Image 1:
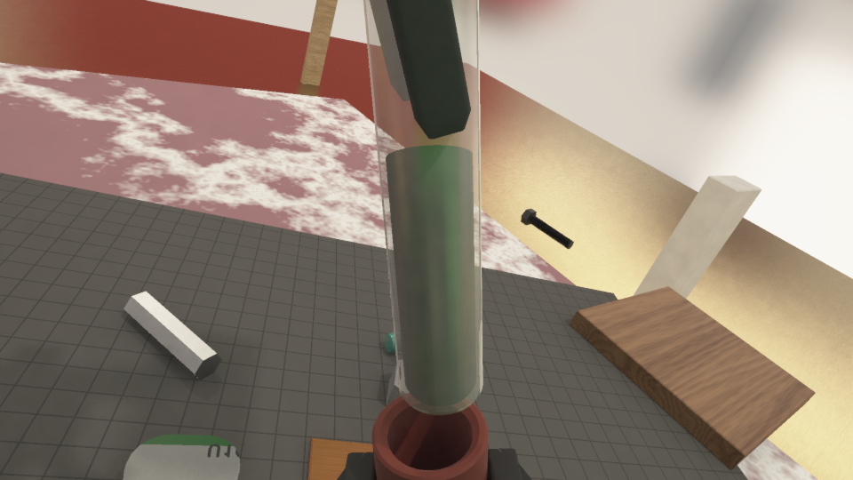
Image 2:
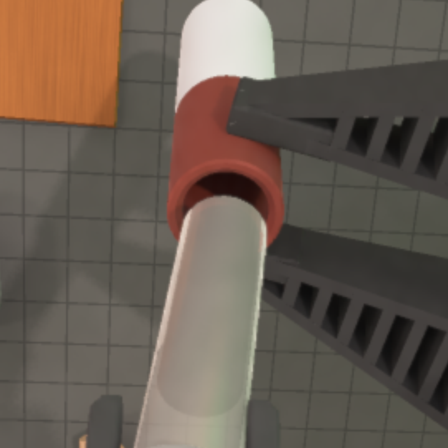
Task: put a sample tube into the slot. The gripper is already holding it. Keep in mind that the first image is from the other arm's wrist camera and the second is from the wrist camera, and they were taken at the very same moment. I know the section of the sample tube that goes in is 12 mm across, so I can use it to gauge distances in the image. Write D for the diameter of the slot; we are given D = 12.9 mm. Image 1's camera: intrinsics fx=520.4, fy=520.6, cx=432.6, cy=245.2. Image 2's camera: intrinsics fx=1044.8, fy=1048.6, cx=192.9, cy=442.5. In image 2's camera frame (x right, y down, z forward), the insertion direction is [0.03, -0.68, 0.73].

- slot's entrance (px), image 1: (429, 429)
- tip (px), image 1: (441, 388)
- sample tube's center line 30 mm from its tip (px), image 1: (430, 189)
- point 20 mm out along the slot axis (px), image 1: (424, 321)
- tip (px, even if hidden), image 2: (224, 230)
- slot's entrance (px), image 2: (225, 214)
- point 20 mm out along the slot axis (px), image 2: (224, 292)
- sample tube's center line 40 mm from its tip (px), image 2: (194, 417)
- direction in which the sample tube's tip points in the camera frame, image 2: [0.11, -0.68, 0.73]
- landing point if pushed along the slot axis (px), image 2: (225, 202)
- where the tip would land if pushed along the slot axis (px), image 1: (442, 426)
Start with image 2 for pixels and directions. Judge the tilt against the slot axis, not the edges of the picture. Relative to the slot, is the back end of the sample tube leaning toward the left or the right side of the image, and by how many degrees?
Toward the left side, 4.7 degrees
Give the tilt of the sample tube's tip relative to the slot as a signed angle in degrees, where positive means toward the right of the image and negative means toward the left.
+4.7°
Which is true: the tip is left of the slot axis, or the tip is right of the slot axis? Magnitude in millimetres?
0.0 mm
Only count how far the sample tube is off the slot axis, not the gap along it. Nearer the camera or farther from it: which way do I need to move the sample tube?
Farther from it.
